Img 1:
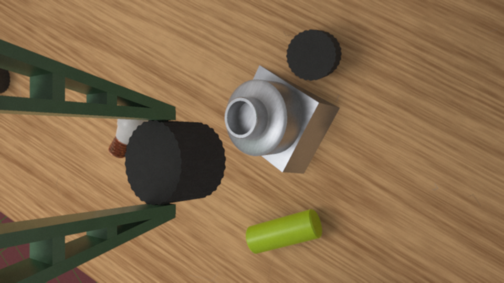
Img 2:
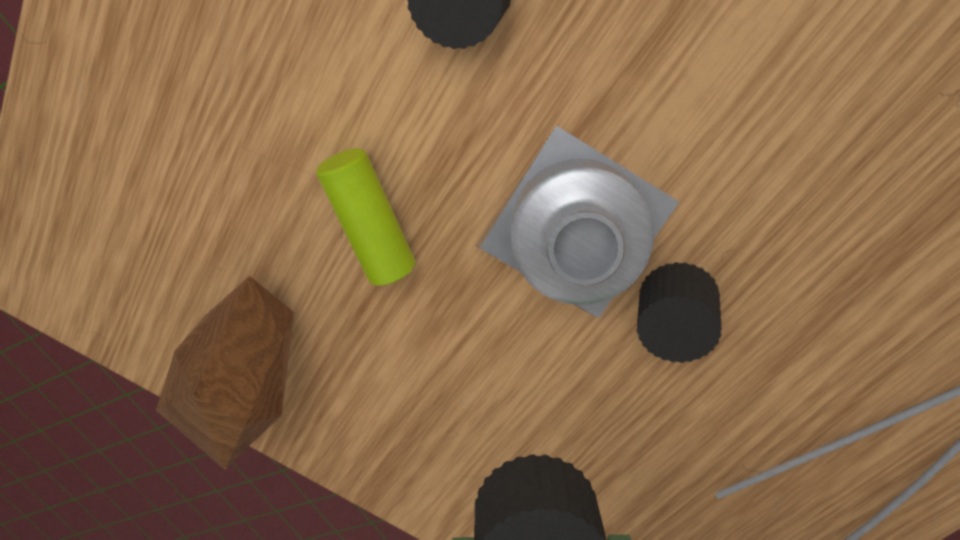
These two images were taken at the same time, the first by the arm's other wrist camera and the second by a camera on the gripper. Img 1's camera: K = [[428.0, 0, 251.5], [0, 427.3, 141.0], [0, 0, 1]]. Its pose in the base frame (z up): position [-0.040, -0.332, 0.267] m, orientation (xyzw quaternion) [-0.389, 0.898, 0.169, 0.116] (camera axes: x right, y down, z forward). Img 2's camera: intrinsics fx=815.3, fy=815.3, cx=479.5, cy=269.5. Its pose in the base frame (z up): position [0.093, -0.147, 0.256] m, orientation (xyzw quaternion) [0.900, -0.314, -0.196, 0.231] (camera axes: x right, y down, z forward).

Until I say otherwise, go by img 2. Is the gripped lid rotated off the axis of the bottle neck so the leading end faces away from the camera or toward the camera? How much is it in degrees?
1° toward

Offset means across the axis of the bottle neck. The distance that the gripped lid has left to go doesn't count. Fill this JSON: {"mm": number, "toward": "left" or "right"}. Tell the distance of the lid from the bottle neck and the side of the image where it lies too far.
{"mm": 23, "toward": "left"}

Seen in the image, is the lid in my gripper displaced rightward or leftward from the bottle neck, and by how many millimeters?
Leftward, 23 mm

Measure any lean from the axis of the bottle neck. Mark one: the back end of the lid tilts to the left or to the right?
right

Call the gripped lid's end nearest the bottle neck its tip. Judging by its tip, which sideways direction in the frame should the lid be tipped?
Right

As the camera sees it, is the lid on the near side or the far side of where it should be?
the far side

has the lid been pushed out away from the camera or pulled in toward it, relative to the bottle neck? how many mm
pushed out away from the camera, 38 mm
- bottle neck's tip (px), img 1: [240, 117]
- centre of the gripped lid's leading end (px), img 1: [196, 160]
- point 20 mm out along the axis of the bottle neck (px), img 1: [217, 117]
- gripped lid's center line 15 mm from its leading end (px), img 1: [166, 161]
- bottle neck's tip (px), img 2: [585, 249]
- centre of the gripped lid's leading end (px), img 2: [535, 508]
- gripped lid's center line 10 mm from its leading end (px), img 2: [538, 534]
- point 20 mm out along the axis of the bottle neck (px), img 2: [591, 267]
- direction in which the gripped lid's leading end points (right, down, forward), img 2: [0.00, -0.29, 0.96]
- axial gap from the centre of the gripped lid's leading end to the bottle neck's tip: 79 mm
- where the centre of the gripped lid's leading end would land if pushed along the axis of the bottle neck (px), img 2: [530, 371]
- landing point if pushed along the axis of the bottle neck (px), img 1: [302, 148]

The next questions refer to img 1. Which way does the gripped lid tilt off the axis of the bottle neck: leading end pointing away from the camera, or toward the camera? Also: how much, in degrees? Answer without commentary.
0°

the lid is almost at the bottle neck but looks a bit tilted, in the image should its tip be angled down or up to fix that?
its tip should be angled up.

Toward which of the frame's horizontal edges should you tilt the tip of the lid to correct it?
Toward the top edge
